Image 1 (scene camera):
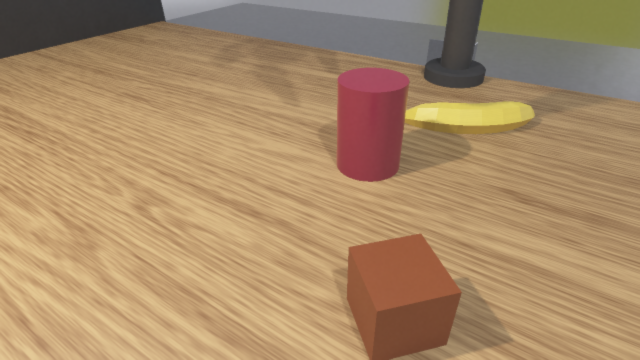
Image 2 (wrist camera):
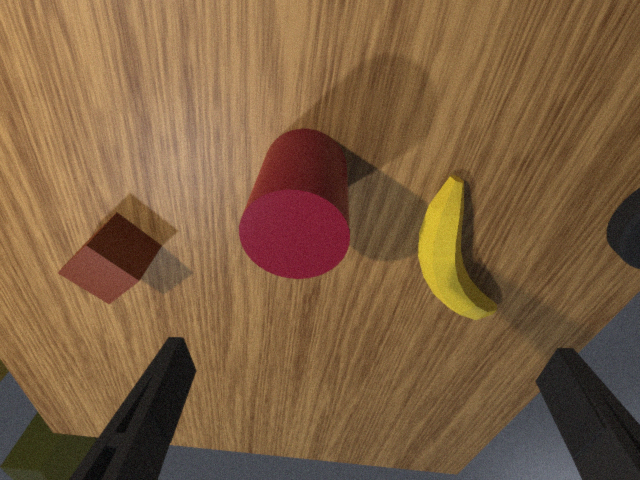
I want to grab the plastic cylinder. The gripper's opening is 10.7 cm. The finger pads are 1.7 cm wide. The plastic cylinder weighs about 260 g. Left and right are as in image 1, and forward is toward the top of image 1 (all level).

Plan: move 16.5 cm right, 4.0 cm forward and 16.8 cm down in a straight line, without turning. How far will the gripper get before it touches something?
All the way
